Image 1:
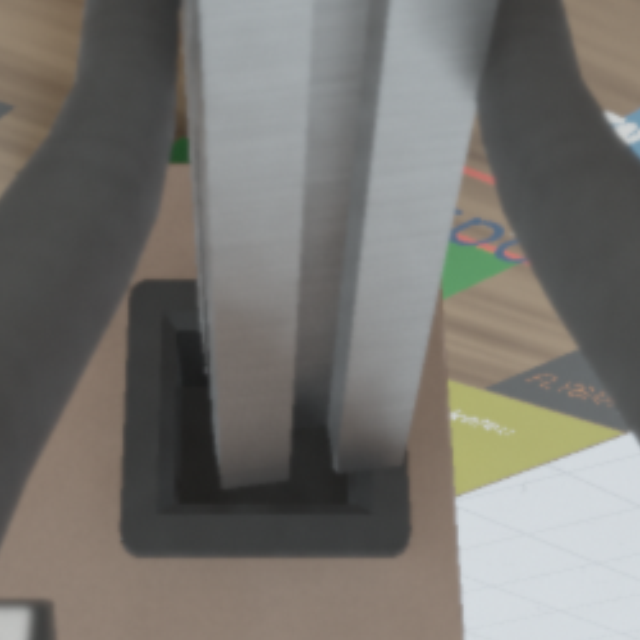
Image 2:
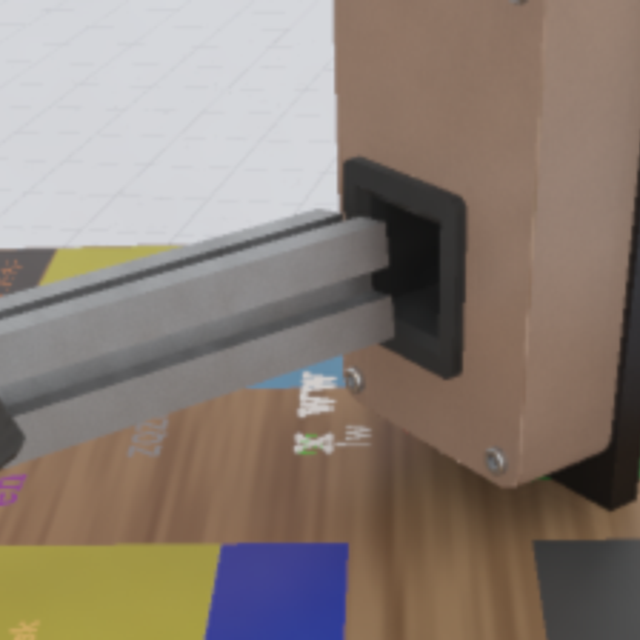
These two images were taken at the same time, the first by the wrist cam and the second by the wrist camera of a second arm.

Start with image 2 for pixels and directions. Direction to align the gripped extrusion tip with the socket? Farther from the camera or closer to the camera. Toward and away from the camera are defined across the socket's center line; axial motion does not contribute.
closer
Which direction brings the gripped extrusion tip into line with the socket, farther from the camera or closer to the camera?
closer
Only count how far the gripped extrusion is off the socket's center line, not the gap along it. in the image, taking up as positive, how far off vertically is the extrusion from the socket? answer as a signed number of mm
+1.7 mm
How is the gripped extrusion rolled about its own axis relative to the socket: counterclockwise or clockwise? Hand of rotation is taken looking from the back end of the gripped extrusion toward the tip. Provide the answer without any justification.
counterclockwise
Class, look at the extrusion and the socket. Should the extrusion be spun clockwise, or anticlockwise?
clockwise
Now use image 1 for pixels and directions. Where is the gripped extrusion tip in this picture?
[298, 389]
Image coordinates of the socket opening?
[264, 409]
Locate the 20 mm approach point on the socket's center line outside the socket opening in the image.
[266, 342]
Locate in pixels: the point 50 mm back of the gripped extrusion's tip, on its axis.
[310, 187]
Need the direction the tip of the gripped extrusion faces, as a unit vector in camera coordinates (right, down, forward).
[0.00, 0.56, 0.83]
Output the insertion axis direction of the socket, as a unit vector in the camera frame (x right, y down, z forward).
[0.00, 0.57, 0.82]
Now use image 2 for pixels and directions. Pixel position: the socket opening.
[397, 269]
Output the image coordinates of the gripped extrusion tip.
[356, 272]
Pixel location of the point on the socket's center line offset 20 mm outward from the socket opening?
[305, 298]
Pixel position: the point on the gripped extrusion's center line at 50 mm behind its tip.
[112, 347]
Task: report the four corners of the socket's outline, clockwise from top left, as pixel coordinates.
[361, 197], [434, 227], [432, 342], [363, 307]
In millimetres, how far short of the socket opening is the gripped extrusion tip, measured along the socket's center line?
6.3 mm
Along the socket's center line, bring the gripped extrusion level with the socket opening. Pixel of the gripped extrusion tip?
[384, 263]
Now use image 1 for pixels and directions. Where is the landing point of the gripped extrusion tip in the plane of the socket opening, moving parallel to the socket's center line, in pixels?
[297, 409]
